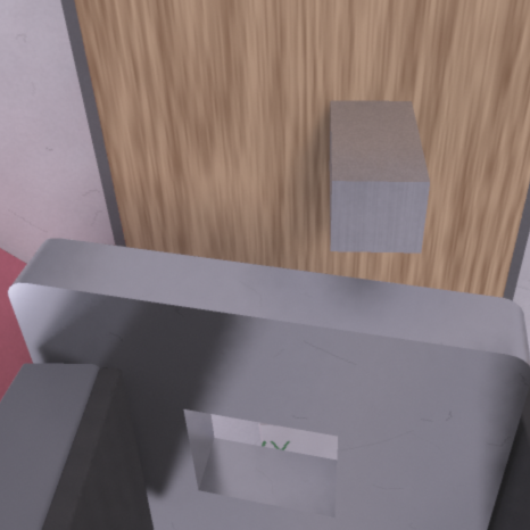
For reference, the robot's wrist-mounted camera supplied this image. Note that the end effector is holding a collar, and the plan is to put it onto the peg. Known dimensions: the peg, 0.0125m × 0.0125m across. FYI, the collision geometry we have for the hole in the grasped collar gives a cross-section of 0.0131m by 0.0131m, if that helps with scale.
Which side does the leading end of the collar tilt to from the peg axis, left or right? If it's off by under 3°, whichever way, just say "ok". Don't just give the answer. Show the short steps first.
Leading end at [275, 410]
10 mm back along its center line: [248, 526]
If it were straight, that would be at [266, 528]
The difference has a component of 18.3 px left
At about 12.25 px/mm, that's 18.3 / 12.25 = 1.5 mm
Its tail end leans asin(1.5 / 10) = 9° that way, so its leading end points right
=> right
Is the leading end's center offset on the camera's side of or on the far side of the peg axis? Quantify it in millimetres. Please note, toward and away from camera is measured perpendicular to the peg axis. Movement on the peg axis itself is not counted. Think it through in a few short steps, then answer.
Leading end at [275, 410], peg at [378, 218]
Gap along the axis ≈ 27.6 mm
Pushed straight on, it lands at [289, 212]
Its miss has a component of 6.5 px towards the camera
Scale that way ≈ 5.69 px/mm
Offset = 6.5 / 5.69 = 1.1 mm
=> camera's side, 1.1 mm
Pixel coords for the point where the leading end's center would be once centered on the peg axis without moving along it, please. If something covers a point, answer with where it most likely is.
[399, 418]
